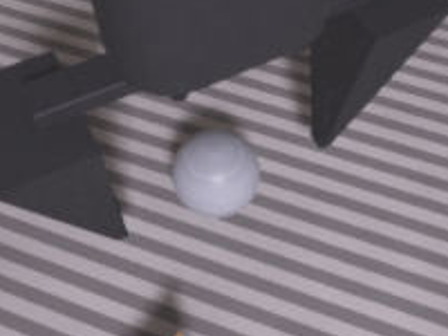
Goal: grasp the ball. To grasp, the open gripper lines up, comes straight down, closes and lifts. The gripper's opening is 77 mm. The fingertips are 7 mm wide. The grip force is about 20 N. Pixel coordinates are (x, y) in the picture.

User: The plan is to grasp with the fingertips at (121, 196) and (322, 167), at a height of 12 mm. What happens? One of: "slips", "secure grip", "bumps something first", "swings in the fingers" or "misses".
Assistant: secure grip
